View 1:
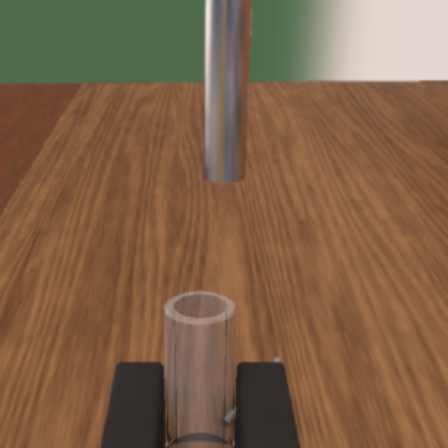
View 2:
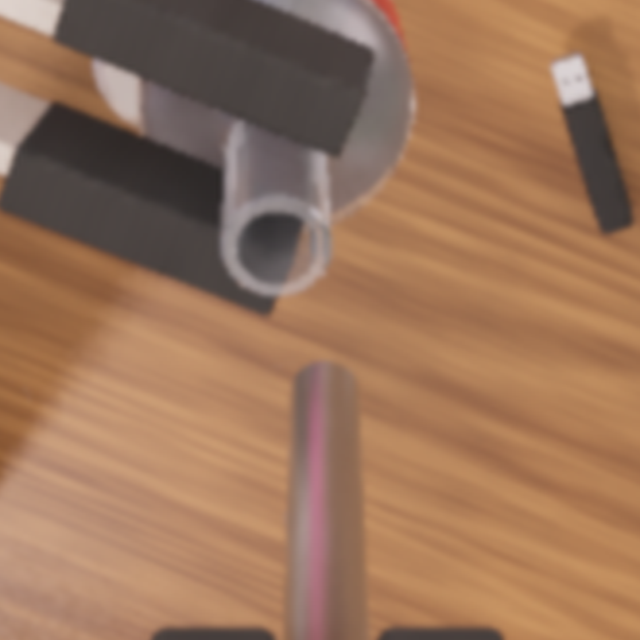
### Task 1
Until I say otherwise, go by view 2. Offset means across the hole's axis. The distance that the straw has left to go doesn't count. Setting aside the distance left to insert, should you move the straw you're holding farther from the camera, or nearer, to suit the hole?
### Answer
Nearer

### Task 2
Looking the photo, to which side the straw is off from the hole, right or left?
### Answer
Right

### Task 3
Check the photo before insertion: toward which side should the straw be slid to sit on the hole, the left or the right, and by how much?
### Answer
The left, 4.8 mm
